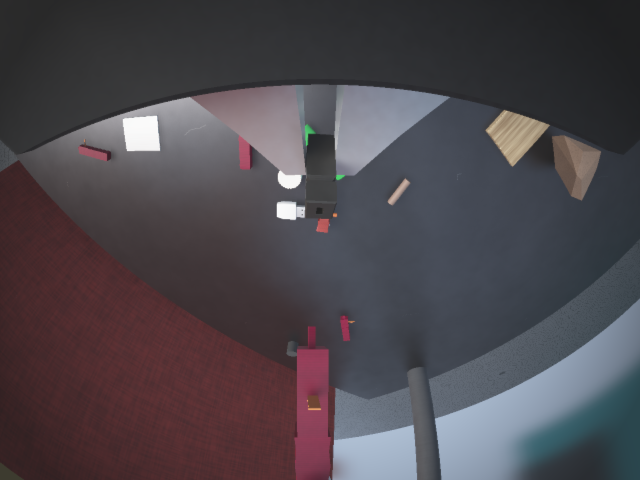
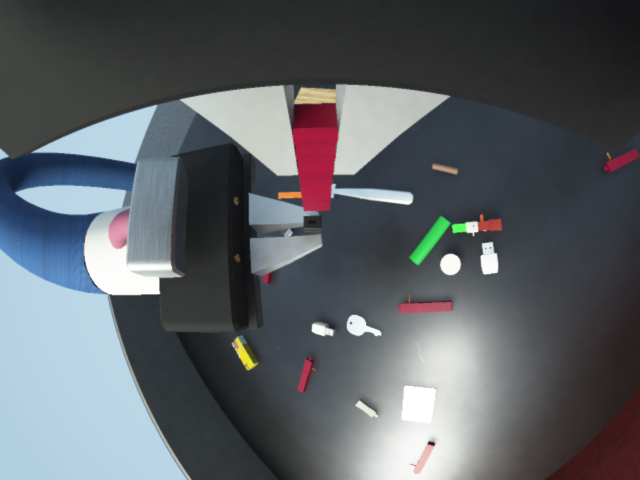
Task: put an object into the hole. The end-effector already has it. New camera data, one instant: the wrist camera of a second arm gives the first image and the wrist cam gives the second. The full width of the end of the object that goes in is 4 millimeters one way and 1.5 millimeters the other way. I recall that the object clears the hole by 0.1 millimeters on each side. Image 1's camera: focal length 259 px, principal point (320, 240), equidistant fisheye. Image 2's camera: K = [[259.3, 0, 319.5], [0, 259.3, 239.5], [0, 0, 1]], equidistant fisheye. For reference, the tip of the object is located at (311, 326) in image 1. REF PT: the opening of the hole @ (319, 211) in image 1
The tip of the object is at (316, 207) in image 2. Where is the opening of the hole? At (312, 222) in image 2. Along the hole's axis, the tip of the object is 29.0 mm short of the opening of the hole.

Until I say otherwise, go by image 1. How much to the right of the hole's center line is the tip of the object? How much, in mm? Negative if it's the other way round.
-1.8
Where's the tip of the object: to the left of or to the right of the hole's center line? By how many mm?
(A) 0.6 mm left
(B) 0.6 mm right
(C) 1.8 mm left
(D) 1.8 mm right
C
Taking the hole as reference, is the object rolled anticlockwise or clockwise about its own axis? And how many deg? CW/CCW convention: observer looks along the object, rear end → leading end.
Unclear from this view: somewhere between 20° clockwise and 8° anticlockwise. A closer look or another angle would help.
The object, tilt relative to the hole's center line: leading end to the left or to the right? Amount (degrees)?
0°
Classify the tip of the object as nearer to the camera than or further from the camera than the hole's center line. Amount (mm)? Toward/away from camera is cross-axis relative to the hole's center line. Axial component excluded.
Further, 2.2 mm
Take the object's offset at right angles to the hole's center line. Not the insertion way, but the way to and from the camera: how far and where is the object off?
2.2 mm too far from the camera
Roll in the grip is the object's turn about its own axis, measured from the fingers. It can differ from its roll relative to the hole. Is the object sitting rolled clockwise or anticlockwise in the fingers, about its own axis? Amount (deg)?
Unclear from this view: probably between 4° clockwise and 25° anticlockwise. I'd look again from closer, or from another side.
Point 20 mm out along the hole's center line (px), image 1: (319, 288)
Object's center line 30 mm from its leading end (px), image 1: (311, 441)
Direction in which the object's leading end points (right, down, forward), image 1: [0.00, -0.94, 0.33]
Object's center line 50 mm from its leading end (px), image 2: (315, 147)
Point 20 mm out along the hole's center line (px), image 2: (311, 210)
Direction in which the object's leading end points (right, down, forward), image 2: [-0.01, 0.21, 0.98]
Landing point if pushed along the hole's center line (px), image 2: (316, 224)
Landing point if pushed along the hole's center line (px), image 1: (313, 214)
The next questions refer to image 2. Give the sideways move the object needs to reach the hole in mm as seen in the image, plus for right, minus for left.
-2.3 mm
